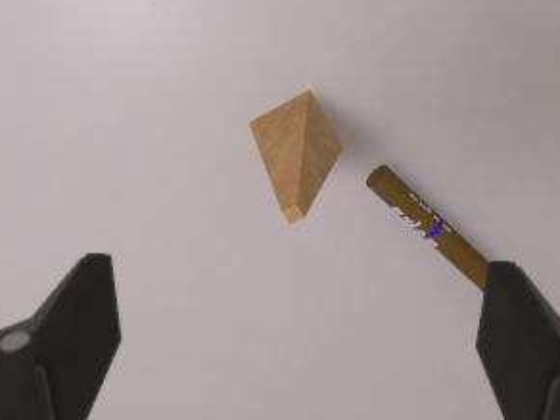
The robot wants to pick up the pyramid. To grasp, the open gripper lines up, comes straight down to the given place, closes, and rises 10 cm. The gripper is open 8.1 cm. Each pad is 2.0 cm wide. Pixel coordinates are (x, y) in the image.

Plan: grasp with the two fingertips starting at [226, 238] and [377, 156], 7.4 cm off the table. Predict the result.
It's held firmly, and lifts cleanly.
